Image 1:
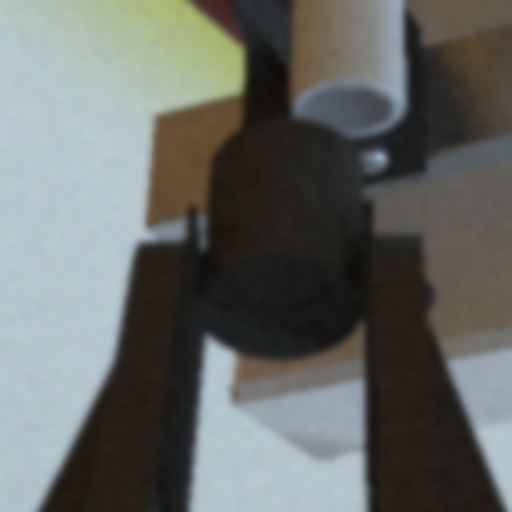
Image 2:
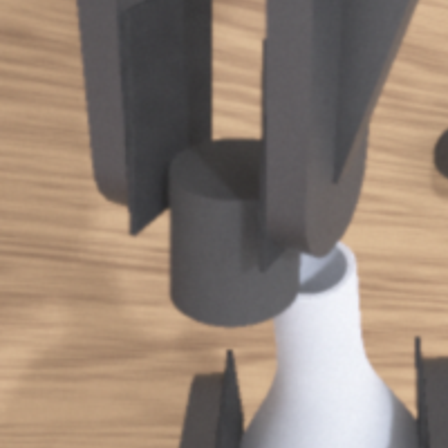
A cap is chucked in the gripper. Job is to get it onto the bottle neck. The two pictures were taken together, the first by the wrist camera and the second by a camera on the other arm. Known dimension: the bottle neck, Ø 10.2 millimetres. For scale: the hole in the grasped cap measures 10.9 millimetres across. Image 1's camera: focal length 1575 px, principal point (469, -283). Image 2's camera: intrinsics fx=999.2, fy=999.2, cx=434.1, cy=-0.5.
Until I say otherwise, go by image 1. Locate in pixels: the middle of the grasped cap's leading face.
(287, 168)
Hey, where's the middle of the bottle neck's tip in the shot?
(347, 109)
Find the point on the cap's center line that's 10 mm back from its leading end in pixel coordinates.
(283, 258)
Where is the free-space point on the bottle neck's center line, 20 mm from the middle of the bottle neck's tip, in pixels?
(346, 331)
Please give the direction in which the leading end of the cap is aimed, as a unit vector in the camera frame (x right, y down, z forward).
[-0.07, -0.54, 0.84]
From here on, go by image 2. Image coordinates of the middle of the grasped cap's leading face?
(235, 289)
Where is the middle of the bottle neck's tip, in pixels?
(311, 267)
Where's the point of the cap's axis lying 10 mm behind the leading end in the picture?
(237, 209)
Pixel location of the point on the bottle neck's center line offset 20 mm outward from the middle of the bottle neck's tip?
(298, 130)
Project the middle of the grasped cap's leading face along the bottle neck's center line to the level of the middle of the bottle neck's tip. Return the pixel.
(236, 300)
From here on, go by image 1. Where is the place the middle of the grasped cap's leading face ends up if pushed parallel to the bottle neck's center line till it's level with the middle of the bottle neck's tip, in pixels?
(287, 151)
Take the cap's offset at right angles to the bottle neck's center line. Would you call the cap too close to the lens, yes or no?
No
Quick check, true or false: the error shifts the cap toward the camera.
False
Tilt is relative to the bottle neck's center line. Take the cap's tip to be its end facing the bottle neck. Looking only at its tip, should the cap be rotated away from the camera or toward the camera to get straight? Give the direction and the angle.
Toward the camera, 13.9°
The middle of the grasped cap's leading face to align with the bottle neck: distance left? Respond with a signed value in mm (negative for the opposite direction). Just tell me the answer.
-5.4
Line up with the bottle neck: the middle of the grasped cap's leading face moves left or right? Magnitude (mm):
5.4 mm right
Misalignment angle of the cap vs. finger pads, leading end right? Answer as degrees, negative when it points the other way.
-0.6
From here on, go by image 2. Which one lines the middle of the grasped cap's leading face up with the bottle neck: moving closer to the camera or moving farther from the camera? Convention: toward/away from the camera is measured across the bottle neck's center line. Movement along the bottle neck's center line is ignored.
farther
